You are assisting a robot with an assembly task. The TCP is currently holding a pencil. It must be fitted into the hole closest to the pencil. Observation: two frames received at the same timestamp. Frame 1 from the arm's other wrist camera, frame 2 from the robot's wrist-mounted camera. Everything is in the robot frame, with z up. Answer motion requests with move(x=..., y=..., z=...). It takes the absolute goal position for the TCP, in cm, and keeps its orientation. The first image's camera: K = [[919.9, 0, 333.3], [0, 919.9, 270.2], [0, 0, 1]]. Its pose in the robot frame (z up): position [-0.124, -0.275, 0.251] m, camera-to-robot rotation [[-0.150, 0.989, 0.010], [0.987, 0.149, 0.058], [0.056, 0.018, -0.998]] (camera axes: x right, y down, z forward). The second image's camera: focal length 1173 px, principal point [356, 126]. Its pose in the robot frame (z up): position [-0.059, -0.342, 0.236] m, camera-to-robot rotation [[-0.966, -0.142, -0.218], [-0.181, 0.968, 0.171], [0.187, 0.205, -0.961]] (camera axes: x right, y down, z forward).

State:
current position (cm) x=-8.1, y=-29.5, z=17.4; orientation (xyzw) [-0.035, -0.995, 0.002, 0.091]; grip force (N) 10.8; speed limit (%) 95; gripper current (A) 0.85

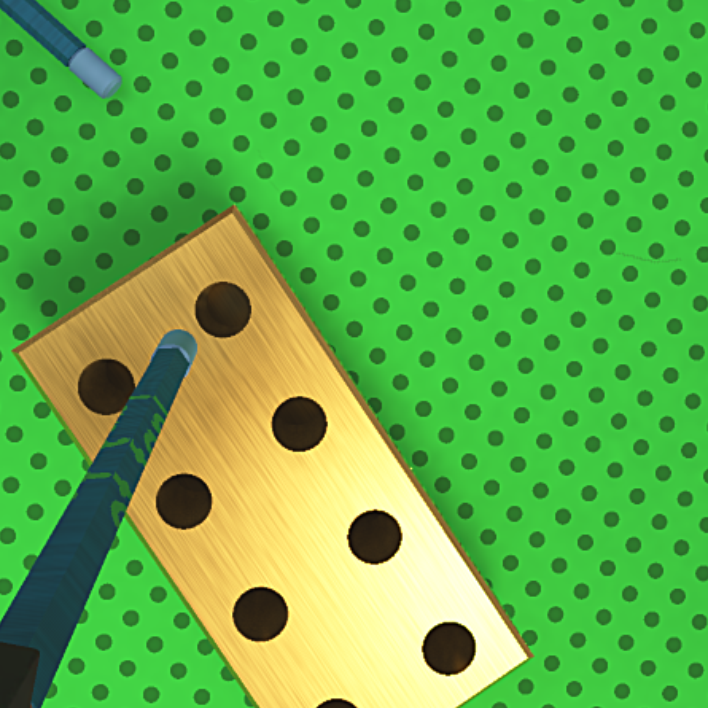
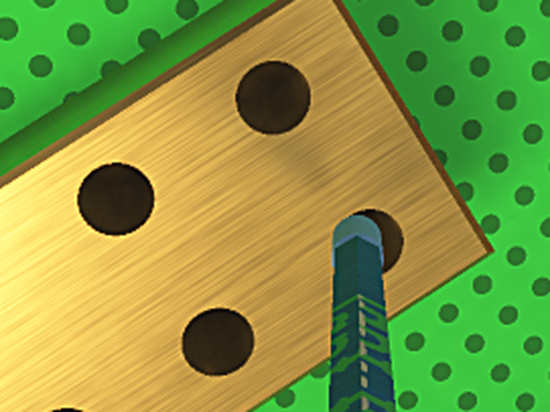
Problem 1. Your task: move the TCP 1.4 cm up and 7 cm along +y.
move(x=-8.1, y=-22.5, z=18.8)
